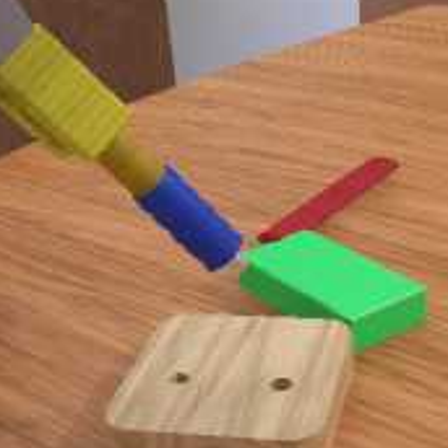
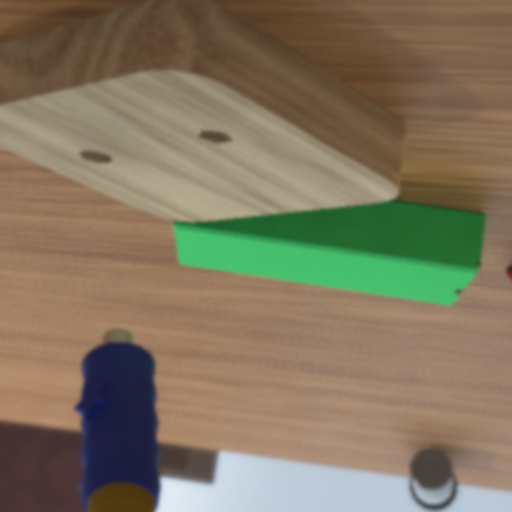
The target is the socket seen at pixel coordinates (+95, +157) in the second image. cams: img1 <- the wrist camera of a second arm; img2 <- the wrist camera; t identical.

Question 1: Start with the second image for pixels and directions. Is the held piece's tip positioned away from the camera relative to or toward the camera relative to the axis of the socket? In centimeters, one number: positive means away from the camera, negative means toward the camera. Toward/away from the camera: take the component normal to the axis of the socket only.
-0.30

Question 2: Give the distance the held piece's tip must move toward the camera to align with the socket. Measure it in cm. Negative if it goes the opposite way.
-0.30
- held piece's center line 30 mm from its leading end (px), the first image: (139,172)
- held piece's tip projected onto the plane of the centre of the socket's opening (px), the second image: (150,160)
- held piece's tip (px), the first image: (240,268)
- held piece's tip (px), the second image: (117,338)

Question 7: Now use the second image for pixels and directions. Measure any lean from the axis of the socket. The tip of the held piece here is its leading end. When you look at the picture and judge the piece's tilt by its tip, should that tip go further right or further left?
The tip should go further right.

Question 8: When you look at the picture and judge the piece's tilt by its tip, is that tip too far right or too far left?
The tip is too far left.

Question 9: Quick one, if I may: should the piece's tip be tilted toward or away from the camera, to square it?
Toward

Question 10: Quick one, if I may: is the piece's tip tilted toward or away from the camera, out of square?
Away
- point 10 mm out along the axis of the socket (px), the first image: (277,344)
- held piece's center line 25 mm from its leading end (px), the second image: (120,489)
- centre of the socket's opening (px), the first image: (281,384)
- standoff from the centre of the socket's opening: 2.57 cm
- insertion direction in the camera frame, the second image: [0.17, -0.95, 0.26]
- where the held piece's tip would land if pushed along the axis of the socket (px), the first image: (252,372)
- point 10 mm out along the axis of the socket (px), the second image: (82,223)
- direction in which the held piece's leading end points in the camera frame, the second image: [-0.02, -0.67, 0.75]
